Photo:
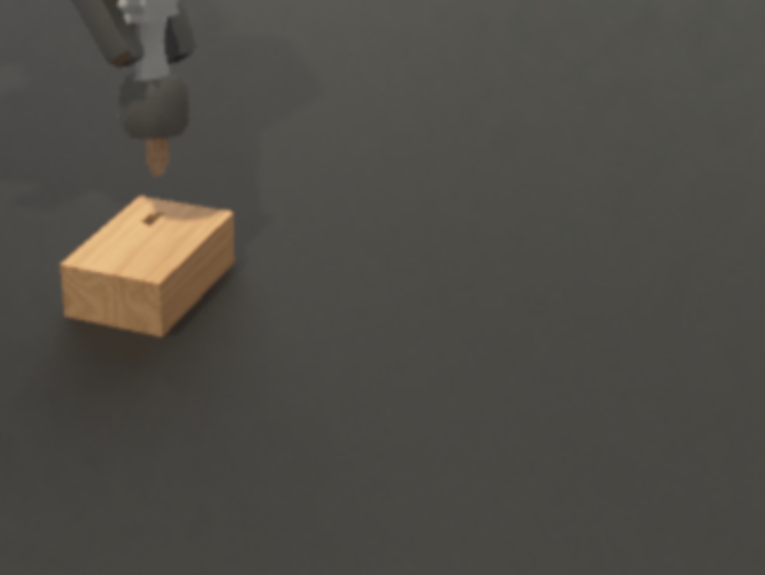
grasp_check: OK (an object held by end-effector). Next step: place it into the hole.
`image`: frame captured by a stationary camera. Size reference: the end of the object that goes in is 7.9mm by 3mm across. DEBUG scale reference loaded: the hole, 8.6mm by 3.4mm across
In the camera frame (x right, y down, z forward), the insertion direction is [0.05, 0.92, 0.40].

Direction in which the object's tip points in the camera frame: [0.05, 0.98, 0.19]
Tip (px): (157, 174)
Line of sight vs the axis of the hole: 64.6°
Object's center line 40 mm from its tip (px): (149, 10)
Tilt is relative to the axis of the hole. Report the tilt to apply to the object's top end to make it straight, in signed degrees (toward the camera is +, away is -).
+12.4°
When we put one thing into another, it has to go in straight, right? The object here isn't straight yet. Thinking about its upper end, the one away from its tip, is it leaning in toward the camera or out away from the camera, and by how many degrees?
Out away from the camera, 12.4 degrees.
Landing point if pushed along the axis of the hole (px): (159, 216)
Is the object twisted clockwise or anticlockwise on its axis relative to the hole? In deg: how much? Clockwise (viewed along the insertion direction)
Unclear from this view: probably between 5.0° clockwise and 30.0° anticlockwise. I'd look again from closer, or from another side.
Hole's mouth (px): (151, 218)
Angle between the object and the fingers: 29.3°
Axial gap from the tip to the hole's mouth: 0.0112 m
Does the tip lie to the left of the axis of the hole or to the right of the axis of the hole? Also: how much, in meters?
Right, 0.0020 m
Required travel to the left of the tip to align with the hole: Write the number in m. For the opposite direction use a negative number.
0.0020
